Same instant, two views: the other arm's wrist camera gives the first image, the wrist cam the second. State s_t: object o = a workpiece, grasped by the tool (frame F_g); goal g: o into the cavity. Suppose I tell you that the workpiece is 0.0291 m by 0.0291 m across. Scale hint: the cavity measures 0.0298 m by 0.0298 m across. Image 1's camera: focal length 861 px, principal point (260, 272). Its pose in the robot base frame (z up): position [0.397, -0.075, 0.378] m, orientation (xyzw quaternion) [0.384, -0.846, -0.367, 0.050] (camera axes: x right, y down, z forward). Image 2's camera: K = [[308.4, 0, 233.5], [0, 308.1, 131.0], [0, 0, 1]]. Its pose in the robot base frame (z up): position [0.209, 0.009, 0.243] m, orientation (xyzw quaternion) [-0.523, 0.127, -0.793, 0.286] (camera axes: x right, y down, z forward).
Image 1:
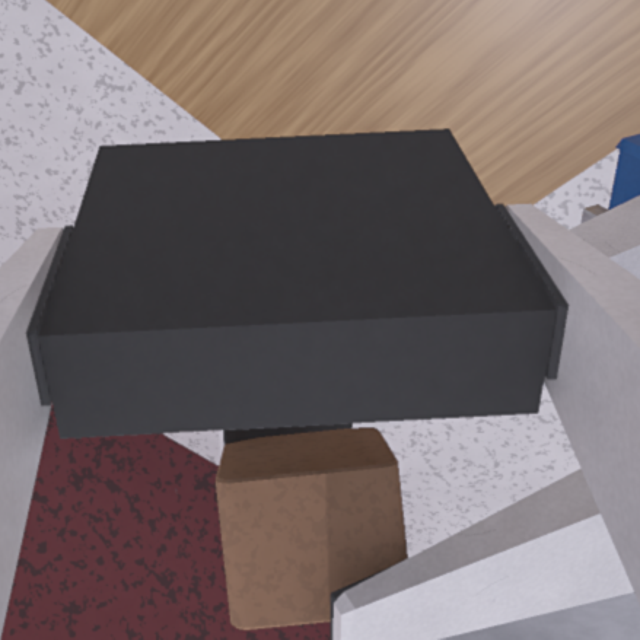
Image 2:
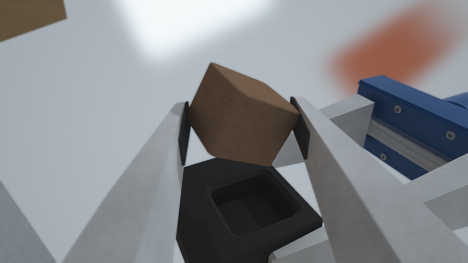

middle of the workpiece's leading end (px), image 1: (303, 450)
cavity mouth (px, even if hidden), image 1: (334, 330)
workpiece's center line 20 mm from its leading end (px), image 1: (315, 565)
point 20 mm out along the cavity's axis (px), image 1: (333, 434)
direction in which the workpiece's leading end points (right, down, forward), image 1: [-0.10, -0.99, -0.02]
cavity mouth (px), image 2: (251, 198)
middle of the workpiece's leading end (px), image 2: (227, 140)
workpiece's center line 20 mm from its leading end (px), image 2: (251, 96)
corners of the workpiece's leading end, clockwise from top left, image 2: (184, 115), (239, 129), (271, 167), (209, 156)
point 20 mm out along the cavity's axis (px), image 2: (251, 162)
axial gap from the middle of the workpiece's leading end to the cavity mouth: 31.1 mm
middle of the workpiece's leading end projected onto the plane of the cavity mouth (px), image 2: (230, 199)
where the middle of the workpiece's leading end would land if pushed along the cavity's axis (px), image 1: (301, 299)
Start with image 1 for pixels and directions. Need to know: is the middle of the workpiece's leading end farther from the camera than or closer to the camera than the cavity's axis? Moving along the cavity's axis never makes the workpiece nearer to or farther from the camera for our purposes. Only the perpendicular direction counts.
farther
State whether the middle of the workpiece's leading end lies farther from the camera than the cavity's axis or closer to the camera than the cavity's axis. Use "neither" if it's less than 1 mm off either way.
farther
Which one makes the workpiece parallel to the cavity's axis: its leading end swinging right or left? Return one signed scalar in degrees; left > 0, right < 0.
-6
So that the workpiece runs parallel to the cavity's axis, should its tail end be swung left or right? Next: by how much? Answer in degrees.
left, 6 degrees
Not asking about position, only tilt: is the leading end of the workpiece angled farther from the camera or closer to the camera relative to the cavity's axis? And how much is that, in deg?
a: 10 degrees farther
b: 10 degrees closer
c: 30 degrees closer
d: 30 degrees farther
d
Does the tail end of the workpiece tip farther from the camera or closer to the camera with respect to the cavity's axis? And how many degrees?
closer, 30 degrees
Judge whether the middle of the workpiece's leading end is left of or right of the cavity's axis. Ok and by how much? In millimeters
left, 4.9 mm
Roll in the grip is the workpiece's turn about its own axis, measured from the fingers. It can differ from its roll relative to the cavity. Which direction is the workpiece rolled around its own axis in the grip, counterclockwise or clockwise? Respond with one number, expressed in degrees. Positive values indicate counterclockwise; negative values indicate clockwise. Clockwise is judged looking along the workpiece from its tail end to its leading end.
26
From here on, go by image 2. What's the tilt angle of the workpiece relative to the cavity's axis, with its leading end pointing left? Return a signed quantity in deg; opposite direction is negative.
28
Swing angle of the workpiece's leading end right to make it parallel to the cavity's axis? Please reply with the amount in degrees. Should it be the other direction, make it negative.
28
